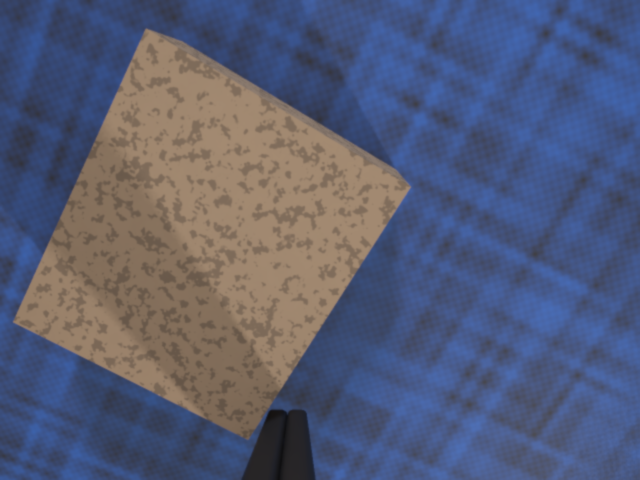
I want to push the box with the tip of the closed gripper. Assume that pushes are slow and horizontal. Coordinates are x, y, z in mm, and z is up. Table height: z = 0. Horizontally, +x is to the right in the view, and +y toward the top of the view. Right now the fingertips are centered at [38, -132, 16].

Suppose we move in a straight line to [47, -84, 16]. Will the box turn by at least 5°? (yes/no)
yes
